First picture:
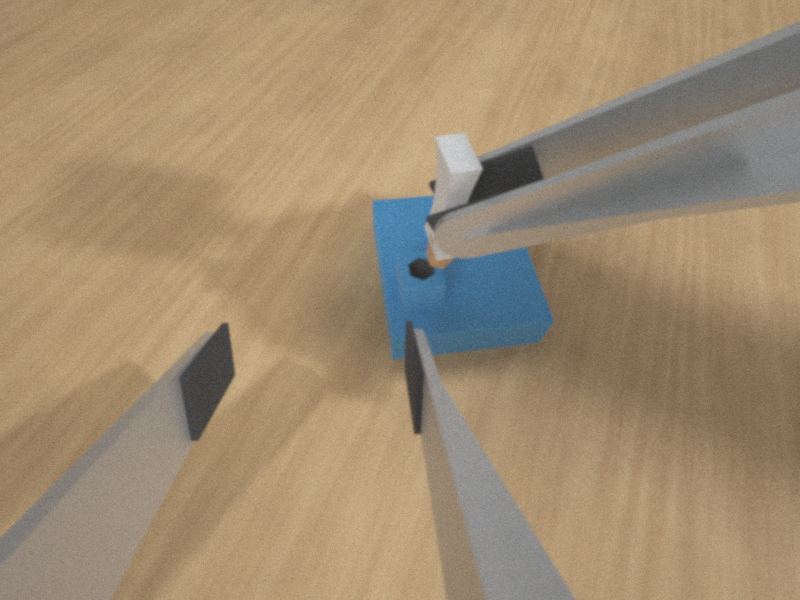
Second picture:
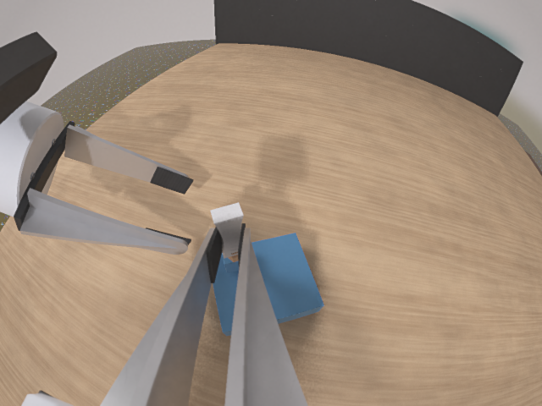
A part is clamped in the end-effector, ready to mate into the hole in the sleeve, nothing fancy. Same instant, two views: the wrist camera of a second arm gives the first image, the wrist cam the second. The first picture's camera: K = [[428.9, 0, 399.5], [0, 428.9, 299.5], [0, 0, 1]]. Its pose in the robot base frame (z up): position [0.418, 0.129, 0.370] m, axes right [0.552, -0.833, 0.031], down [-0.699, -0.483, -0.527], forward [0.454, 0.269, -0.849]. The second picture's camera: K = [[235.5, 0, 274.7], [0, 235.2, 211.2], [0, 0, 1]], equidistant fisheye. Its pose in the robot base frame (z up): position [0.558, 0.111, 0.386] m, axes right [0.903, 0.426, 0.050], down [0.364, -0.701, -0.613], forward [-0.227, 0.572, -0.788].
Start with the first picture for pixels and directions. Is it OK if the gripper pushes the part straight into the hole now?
Not yet. Roll the part 5° clockwise, as seen from its tail end. Shift the part 6.0 mm left and 1.9 mm towards the camera. Then slide it straight in.
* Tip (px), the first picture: (439, 259)
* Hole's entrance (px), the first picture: (421, 268)
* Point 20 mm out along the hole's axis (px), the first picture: (425, 234)
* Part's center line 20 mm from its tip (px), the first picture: (445, 223)
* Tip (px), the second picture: (235, 256)
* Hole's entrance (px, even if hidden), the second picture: (234, 252)
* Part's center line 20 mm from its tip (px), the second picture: (232, 241)
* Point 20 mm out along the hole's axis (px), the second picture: (231, 237)
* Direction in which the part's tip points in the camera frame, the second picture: [-0.05, 0.61, 0.79]
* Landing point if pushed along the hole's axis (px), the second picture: (235, 259)
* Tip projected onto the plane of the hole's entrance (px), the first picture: (437, 267)
